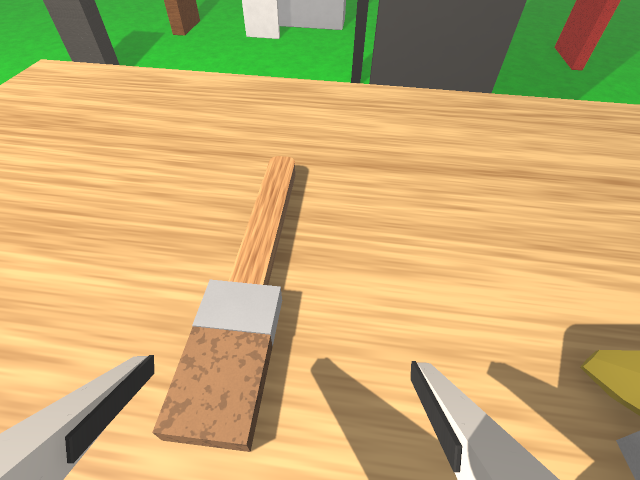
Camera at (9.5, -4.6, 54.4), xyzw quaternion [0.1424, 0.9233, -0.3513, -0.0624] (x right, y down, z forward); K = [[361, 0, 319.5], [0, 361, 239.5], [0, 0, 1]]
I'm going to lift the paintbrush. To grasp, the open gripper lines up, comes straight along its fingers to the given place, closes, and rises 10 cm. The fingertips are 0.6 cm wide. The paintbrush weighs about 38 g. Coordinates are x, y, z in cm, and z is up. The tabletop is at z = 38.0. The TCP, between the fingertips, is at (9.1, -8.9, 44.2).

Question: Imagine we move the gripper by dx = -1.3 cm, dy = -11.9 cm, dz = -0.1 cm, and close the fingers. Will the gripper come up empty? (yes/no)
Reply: yes

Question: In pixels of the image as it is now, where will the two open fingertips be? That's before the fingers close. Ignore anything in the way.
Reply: (177, 139) and (323, 142)
